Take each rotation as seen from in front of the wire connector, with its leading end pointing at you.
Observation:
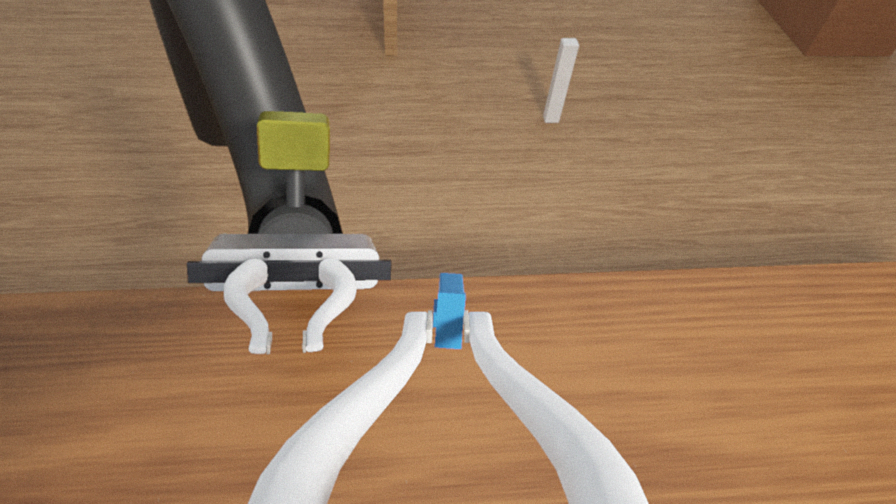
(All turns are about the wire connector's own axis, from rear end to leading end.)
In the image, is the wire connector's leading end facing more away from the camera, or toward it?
away

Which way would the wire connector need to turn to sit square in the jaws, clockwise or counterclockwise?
clockwise
